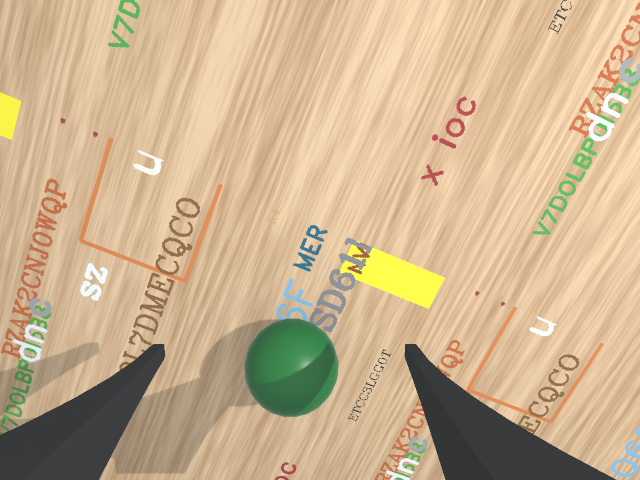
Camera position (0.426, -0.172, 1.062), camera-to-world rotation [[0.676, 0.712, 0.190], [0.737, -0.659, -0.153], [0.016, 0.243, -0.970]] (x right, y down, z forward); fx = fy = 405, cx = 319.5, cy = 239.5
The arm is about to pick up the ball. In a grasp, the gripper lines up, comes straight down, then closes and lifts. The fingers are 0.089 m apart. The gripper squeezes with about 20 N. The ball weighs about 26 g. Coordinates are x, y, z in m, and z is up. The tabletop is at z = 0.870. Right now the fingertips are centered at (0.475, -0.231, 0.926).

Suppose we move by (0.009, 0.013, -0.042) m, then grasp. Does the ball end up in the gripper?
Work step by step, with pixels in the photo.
Open fingertips: (231, 299) and (419, 300)
Their height above the table: 0.014 m
Way in: clear.
Between the pads: nothing. They close 0.005 m to the side of it.
Answer: No
